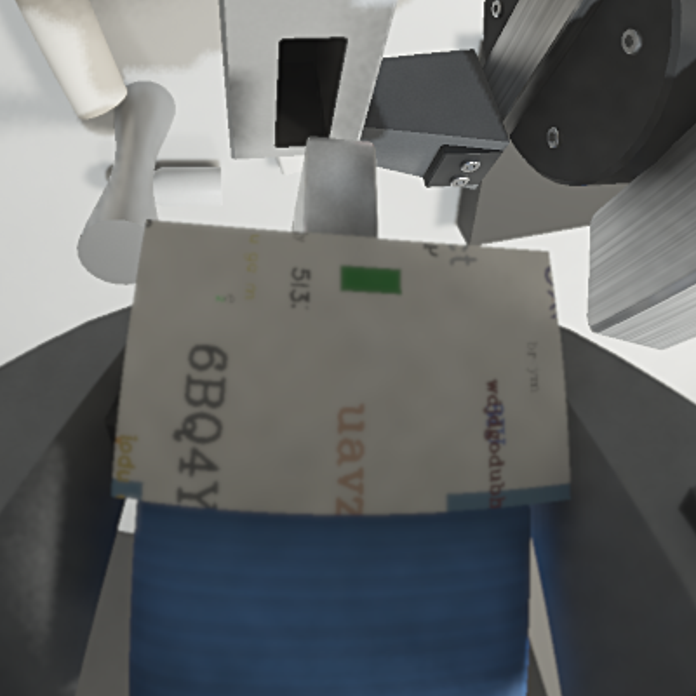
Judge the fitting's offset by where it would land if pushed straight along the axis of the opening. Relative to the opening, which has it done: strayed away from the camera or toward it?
away

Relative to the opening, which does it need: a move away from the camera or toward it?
toward

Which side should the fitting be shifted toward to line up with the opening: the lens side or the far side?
the lens side

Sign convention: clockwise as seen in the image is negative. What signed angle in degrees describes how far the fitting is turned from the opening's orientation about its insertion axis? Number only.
-2

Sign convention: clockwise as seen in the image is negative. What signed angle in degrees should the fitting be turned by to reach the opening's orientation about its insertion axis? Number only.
2

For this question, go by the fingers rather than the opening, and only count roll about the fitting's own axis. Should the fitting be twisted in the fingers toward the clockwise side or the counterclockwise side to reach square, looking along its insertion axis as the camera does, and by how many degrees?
the counterclockwise side, 8 degrees

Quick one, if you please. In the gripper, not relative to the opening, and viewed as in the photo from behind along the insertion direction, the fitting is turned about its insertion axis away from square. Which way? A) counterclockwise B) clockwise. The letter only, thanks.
B

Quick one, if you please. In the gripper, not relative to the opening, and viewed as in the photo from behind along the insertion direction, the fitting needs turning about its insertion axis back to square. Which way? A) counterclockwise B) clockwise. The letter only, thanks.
A

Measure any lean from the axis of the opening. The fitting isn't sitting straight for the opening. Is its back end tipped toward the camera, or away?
Toward

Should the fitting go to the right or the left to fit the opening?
It should go to the left.

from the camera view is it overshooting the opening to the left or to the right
to the right

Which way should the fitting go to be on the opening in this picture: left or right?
left

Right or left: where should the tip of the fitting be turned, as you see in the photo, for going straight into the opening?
left

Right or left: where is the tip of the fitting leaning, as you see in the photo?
right

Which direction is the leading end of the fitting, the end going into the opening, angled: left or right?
right
